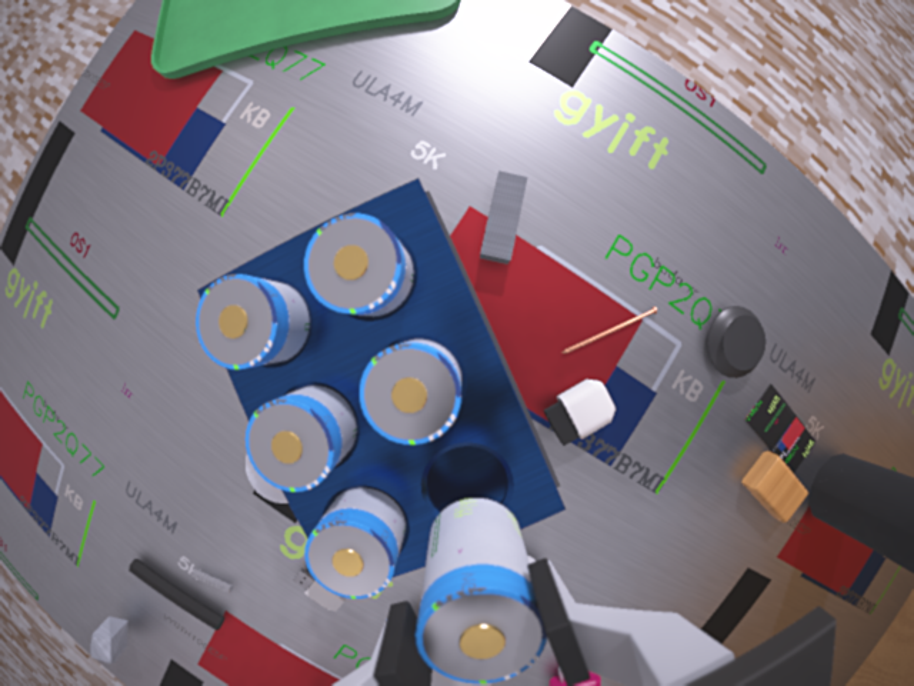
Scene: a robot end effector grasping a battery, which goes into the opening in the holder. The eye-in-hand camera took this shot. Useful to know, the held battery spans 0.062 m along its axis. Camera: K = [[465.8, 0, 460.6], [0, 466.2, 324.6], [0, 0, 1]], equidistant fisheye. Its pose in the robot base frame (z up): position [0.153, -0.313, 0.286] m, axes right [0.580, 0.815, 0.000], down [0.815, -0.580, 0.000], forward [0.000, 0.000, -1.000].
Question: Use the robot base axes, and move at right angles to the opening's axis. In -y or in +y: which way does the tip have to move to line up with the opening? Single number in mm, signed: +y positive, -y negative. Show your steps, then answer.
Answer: Move right ≈ -2.0 mm, along [0.53, 0.84, 0.00]
Move away from the camera ≈ -13.2 mm, along [0.84, -0.53, 0.00]
y: -2.0 × 0.84 + -13.2 × -0.53 = 5.3 mm
So: +5.3

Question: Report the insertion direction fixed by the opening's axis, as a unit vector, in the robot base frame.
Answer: [0.00, 0.00, -1.00]

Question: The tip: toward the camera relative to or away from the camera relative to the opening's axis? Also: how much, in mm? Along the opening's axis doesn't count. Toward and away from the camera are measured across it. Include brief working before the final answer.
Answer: Tip at (475, 538), opening at (467, 486)
Gap along the axis ≈ 21.3 mm
Pushed straight in, it lands at (473, 516)
Its miss has a component of 29.7 px away from the camera
Scale that way ≈ 2.24 px/mm
Offset = 29.7 / 2.24 = 13.3 mm
So: away, 13.3 mm

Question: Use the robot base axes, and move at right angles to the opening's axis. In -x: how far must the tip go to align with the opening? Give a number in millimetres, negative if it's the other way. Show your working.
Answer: Move right ≈ -2.0 mm, along [0.53, 0.84, 0.00]
Move away from the camera ≈ -13.2 mm, along [0.84, -0.53, 0.00]
x: -2.0 × 0.53 + -13.2 × 0.84 = -12.1 mm
So: +12.1

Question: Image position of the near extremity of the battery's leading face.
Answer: (473, 498)

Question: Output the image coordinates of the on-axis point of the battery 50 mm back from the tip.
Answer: (480, 616)

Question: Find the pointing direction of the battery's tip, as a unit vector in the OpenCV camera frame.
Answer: [0.00, 0.00, 1.00]

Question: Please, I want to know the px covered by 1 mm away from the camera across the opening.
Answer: 2.3

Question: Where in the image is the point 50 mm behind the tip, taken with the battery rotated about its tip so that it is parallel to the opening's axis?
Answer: (480, 616)
